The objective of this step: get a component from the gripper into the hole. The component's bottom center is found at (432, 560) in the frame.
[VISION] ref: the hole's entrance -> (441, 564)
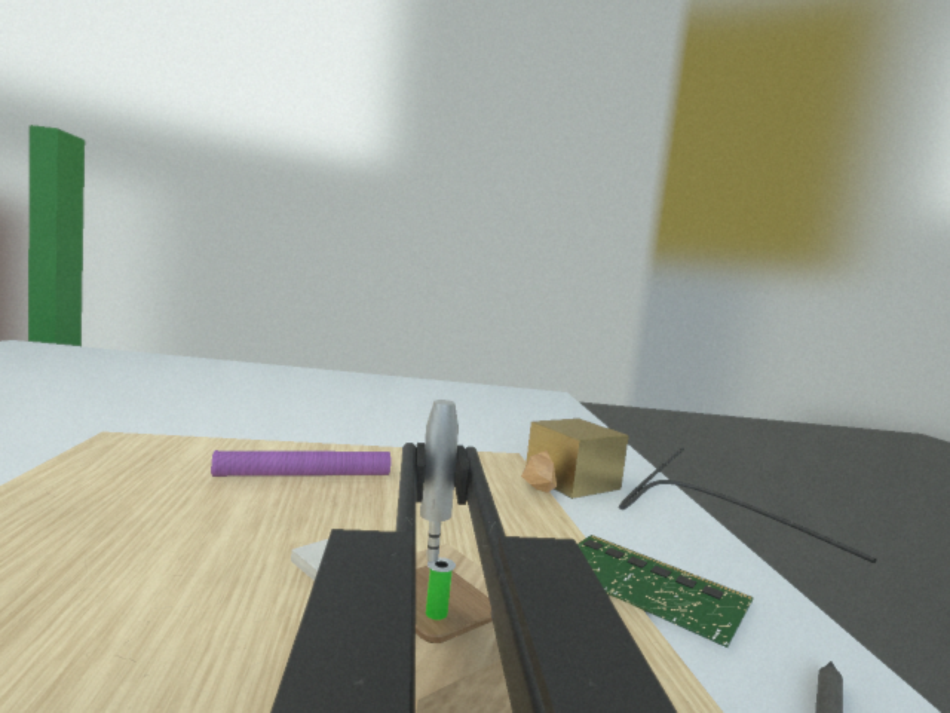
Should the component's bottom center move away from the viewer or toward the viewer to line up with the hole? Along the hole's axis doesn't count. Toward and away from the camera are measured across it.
Toward

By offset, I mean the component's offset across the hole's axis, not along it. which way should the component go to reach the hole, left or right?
right

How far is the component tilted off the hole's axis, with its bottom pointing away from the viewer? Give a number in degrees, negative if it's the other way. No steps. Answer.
+1

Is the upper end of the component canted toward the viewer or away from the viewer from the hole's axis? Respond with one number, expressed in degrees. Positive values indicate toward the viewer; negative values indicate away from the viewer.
+1

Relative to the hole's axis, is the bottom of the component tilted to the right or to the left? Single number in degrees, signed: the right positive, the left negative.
+1
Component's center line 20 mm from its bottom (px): (437, 494)
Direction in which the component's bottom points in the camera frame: [-0.08, 0.99, 0.14]
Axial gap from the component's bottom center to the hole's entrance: 0.2 mm
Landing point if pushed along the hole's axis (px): (432, 561)
